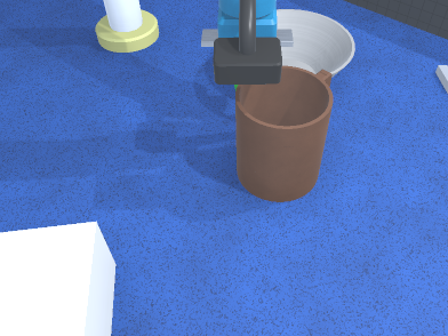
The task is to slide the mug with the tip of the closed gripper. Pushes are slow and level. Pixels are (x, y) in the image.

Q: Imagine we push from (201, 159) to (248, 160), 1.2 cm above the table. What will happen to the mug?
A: It slides along with almost no turn.
